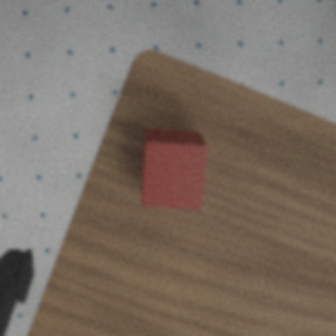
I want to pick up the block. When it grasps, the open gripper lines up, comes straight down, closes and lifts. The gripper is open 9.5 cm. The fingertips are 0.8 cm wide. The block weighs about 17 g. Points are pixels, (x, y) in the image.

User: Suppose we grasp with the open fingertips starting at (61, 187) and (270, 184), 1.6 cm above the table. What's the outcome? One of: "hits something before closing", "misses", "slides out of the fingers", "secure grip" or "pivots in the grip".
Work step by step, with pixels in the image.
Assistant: Way in: clear.
The fingers overlap it by 1.0 cm from their tips.
Width at the pads: 2.6 cm
Once gripped, the pads press on it about 5° from head-on.
Weight: about 17 g
Center of mass: (172, 167), 0.8 cm horizontally from the middle of where it's gripped
The pads can hold that.
Answer: secure grip
